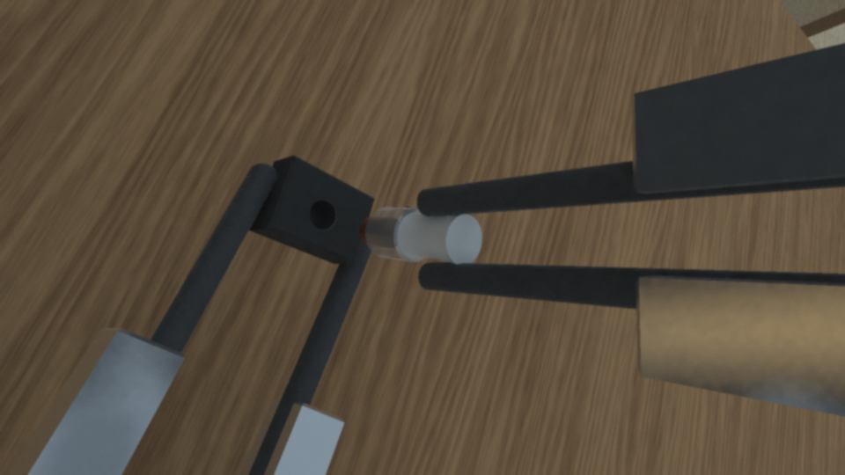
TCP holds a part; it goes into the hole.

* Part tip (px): x=371, y=230
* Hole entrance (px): x=323, y=214
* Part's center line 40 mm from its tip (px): x=452, y=238
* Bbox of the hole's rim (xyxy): [310, 200, 336, 229]
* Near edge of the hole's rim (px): x=310, y=215
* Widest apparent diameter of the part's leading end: 27 px
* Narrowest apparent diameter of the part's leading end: 22 px
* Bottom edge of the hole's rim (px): x=324, y=229
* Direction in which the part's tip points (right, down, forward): [-0.66, -0.06, 0.75]
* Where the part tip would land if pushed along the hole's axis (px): x=351, y=231
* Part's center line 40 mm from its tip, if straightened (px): x=455, y=227
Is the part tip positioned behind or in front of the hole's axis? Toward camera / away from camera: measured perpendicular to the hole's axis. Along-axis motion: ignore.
Behind
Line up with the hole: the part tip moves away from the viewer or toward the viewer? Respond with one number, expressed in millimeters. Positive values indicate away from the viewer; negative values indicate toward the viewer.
-11
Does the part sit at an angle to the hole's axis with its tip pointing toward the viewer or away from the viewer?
Away
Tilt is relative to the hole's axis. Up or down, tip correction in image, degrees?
Down 4.7°
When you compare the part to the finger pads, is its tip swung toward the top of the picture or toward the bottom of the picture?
Up
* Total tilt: 5.1°
